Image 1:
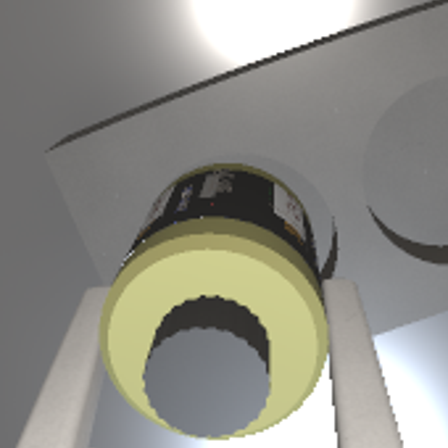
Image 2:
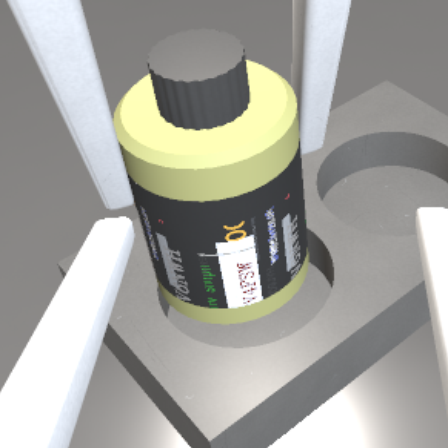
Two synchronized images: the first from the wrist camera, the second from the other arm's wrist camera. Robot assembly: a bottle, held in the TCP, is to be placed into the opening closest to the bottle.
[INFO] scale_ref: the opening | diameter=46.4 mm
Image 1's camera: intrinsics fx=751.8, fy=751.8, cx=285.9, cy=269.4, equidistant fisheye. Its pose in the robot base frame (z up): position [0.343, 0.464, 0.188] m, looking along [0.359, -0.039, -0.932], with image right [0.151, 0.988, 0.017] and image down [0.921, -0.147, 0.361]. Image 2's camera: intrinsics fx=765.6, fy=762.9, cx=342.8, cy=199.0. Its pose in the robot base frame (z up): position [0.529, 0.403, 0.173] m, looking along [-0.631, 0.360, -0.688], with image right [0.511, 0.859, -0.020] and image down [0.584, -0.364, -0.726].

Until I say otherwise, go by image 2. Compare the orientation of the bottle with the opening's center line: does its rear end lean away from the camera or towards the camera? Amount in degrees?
0°

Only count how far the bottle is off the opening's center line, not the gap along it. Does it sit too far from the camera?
Yes.

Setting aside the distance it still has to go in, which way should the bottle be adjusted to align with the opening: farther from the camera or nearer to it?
Nearer
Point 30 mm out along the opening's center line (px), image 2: [232, 192]
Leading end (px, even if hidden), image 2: [234, 268]
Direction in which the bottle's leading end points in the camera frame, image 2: [0.02, 0.73, 0.69]
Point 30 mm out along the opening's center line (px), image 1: [234, 299]
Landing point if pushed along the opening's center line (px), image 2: [234, 272]
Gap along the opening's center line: 1.6 mm
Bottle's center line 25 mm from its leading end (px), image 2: [222, 200]
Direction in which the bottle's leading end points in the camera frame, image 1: [-0.02, -0.36, 0.93]
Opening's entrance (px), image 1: [240, 249]

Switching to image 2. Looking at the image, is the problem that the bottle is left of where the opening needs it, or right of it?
It's left of it.

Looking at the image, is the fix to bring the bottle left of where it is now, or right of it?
The fix is to bring it right.
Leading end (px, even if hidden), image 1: [229, 243]
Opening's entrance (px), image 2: [246, 275]
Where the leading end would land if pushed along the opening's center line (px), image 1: [229, 241]

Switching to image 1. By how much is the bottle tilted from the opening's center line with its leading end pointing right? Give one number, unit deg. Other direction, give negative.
0
